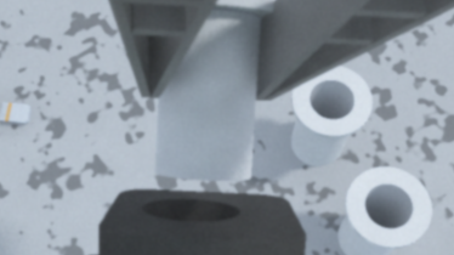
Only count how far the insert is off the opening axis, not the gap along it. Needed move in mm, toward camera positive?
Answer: -4.9 mm

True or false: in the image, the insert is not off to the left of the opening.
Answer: True

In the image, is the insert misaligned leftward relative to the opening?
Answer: No

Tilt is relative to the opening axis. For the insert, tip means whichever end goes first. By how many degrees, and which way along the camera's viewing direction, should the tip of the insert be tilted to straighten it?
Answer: 4° away from the camera
